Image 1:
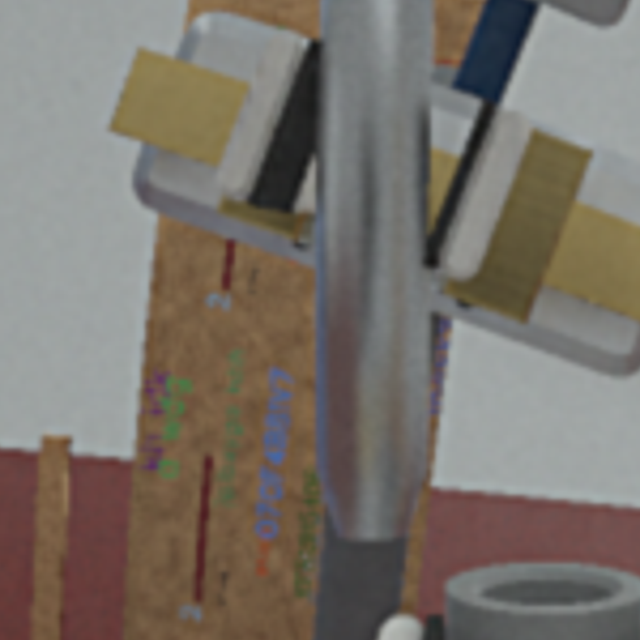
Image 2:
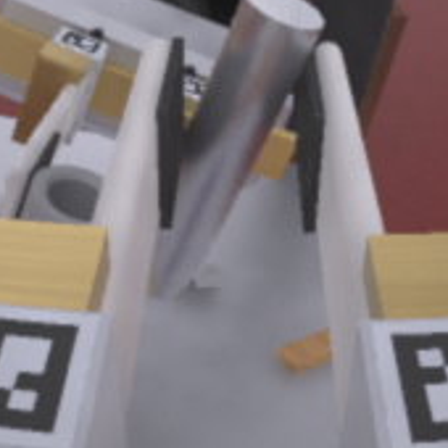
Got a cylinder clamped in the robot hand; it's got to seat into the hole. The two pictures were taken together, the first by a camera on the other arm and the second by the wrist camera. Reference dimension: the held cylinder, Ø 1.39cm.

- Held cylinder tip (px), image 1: (373, 533)
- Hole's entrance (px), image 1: (546, 585)
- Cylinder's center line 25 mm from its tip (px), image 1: (371, 330)
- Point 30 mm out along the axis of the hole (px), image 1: (549, 306)
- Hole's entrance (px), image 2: (78, 196)
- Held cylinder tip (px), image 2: (157, 283)
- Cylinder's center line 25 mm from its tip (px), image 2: (198, 194)
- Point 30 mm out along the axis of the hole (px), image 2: (118, 87)
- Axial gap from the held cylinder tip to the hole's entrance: 1.4 mm
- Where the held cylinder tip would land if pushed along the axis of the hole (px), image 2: (154, 287)
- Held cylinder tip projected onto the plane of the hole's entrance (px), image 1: (373, 544)

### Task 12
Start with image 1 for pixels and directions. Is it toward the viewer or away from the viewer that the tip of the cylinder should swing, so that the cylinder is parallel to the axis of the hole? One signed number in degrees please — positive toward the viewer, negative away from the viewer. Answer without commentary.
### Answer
-1

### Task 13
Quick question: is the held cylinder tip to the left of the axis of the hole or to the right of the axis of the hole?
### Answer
Left

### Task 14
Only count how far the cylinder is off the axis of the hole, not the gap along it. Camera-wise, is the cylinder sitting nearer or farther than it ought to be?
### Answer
farther

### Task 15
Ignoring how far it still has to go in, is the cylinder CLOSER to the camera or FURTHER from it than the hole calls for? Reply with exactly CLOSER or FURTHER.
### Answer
FURTHER
